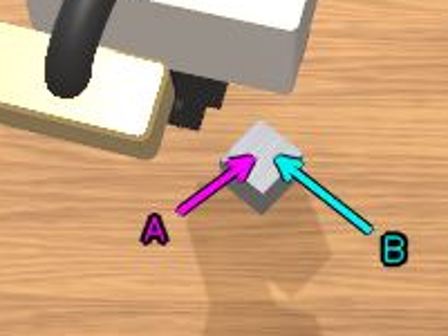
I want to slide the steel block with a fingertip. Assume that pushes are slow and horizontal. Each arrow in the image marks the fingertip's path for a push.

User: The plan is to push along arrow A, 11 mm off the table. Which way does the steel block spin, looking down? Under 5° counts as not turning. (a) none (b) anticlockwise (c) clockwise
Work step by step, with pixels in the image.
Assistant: The push goes from [181, 210] to [250, 159].
In the image, it goes mostly right.
The center of mass is at [261, 167].
The push's line passes above the center of mass.
Pushing right, above the center of mass, turns it clockwise.
Answer: c
